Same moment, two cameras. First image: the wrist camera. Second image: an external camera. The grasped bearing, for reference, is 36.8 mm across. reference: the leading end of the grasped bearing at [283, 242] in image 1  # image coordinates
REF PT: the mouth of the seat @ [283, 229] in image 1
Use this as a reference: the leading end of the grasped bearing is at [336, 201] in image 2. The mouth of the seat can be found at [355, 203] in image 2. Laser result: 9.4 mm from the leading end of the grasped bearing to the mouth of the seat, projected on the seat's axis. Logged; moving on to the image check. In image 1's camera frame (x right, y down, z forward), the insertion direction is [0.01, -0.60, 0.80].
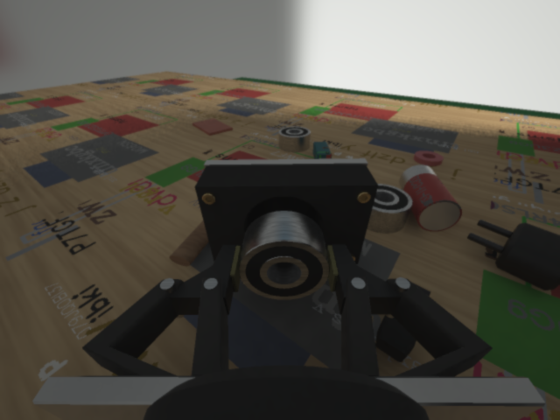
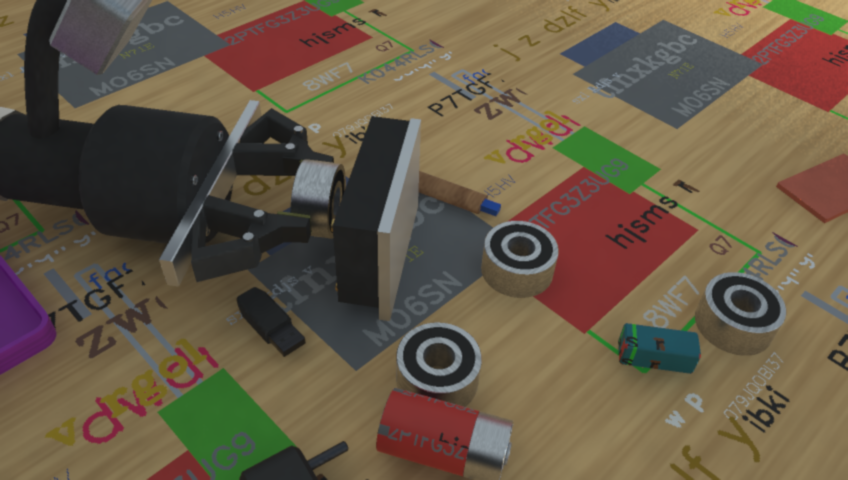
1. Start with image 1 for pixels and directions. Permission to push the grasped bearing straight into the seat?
Yes. It's lined up and straight, so push it straight in.

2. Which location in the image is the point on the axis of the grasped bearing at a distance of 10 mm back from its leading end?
[284, 259]

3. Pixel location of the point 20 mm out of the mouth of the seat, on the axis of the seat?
[284, 260]

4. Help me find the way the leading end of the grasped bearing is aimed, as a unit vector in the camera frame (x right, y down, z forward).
[0.01, -0.60, 0.80]

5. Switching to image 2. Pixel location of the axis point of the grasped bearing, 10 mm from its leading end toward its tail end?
[316, 198]

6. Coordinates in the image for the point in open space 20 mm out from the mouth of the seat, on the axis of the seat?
[315, 198]

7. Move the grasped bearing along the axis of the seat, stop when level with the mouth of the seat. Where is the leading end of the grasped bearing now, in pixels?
[355, 203]

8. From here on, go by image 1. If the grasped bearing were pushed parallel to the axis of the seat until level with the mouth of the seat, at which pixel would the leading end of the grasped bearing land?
[283, 229]
